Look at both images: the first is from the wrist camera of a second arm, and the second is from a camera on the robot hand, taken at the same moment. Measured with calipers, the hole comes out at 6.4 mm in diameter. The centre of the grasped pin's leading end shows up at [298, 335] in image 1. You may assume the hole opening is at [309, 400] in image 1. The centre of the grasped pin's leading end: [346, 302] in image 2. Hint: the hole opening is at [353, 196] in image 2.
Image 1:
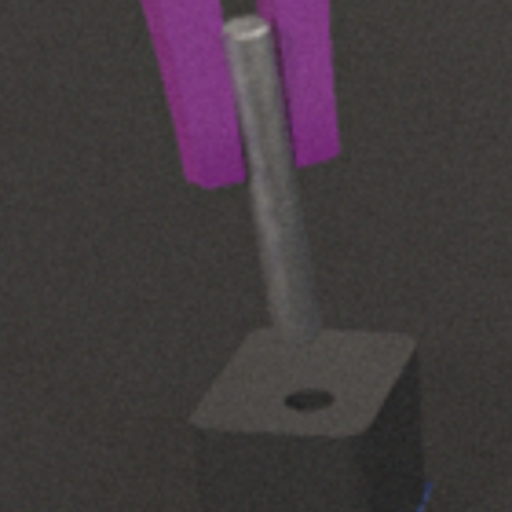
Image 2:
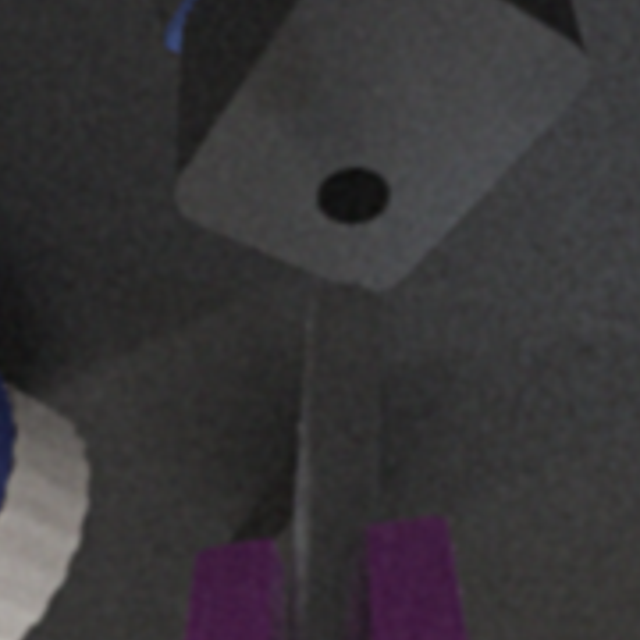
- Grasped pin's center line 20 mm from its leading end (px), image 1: [272, 188]
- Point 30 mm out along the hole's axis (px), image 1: [289, 175]
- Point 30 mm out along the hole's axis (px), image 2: [377, 489]
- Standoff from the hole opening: 1.0 cm
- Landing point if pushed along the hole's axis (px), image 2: [340, 216]
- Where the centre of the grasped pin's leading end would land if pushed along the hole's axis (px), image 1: [305, 408]
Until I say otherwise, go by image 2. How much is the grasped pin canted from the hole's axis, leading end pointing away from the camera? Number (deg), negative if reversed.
-3
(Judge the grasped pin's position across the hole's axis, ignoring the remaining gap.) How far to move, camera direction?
2 mm toward the camera.
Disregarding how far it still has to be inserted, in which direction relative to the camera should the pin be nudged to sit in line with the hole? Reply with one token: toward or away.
toward
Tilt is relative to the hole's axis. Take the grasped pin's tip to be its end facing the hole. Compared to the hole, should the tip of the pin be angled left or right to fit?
Left.
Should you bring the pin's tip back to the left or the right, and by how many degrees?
The left, 5°
